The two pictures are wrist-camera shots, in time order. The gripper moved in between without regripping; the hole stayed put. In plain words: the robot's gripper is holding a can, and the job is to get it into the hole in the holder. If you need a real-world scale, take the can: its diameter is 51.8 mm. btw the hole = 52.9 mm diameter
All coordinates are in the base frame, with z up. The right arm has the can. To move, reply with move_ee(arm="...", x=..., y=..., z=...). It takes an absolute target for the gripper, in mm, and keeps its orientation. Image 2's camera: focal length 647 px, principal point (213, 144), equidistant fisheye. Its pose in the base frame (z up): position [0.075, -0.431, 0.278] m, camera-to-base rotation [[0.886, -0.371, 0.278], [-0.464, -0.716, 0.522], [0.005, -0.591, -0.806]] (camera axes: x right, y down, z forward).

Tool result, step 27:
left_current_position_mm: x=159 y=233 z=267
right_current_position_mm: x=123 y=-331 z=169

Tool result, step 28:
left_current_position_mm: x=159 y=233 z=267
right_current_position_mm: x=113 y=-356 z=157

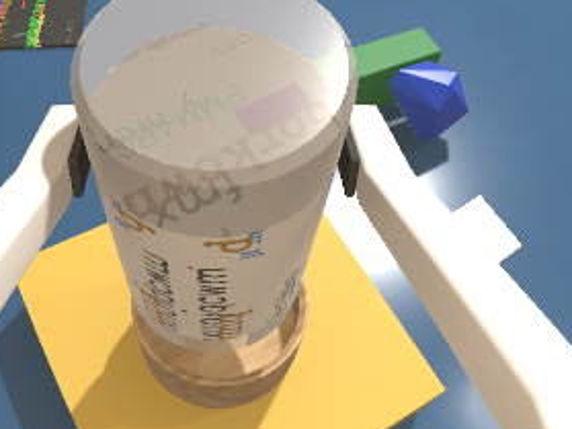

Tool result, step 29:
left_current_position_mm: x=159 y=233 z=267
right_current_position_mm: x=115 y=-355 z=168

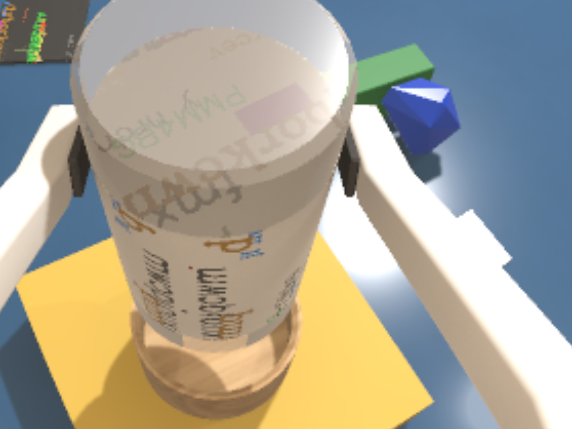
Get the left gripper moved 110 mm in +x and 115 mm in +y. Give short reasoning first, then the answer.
Now at x=159 y=233 z=267
Move by x=110 y=115 z=0
x: 159 + 110 = 269
y: 233 + 115 = 348
z: 267 + 0 = 267
=> move_ee(arm="left", x=269, y=348, z=267)
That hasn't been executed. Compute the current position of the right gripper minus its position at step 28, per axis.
x=2 y=1 z=11
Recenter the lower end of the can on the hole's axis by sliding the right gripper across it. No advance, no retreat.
move_ee(arm="right", x=115, y=-358, z=168)
